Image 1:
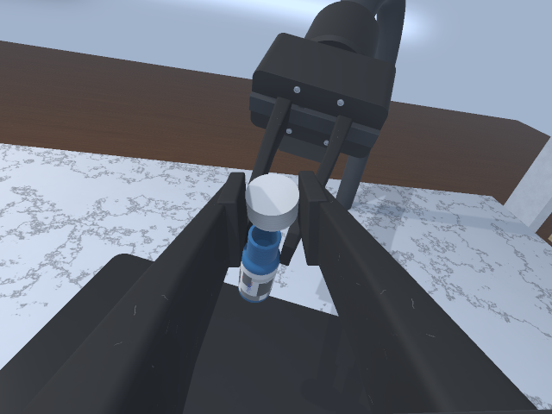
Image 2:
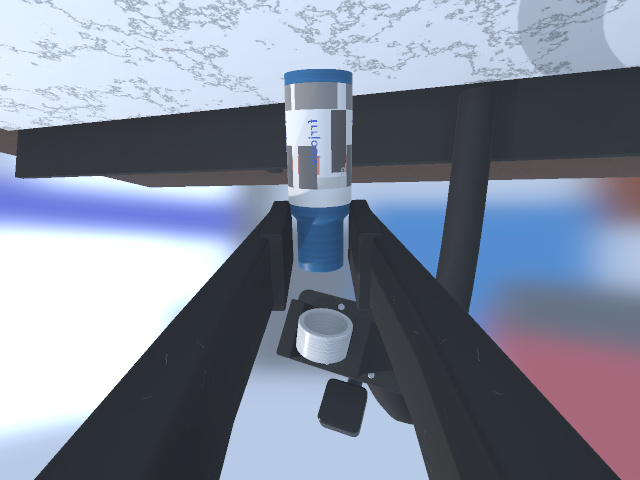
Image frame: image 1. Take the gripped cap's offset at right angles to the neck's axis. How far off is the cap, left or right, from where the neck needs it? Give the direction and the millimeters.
1 mm right

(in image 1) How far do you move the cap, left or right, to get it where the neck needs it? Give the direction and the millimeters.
1 mm left

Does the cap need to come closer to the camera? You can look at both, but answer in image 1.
No.

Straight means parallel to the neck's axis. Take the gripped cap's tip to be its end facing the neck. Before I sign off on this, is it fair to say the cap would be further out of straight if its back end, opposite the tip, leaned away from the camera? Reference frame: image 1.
No

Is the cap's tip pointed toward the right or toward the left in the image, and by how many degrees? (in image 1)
Toward the right, 8°

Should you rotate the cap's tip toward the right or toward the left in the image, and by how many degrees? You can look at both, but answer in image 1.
Toward the left, 8°
